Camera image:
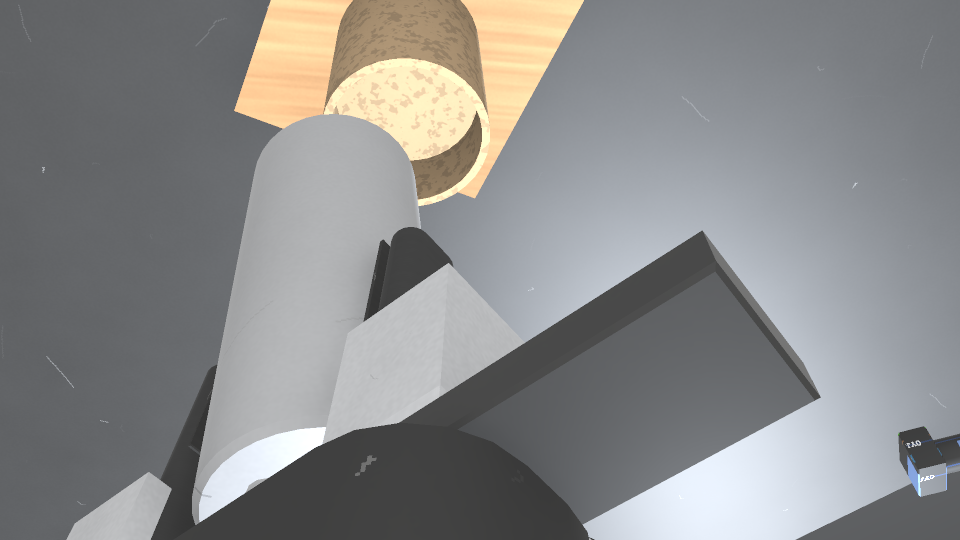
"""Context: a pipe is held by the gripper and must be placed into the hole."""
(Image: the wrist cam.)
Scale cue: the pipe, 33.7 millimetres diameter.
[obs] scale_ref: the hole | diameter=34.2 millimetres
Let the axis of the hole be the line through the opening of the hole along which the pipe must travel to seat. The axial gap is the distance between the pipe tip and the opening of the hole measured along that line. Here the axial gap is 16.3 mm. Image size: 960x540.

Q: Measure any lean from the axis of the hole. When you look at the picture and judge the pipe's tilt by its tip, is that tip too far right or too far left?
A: The tip is too far left.

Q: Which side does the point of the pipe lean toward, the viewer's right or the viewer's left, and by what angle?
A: The viewer's left, 3°

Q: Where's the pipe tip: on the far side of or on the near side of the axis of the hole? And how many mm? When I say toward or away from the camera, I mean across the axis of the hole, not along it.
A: far side, 4.5 mm

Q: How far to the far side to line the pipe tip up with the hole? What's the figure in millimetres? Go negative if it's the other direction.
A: -4.5

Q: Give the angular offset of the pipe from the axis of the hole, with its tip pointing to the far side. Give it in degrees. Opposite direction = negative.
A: +4

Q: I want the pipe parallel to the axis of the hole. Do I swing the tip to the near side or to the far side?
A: near side
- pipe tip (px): (335, 187)
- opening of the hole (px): (406, 137)
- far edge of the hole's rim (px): (399, 199)
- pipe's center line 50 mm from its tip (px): (330, 337)
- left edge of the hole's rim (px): (329, 129)
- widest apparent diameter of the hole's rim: 152 px
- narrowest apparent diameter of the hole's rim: 133 px
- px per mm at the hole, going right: 4.5
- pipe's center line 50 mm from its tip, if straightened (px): (313, 351)
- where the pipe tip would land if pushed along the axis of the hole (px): (341, 148)
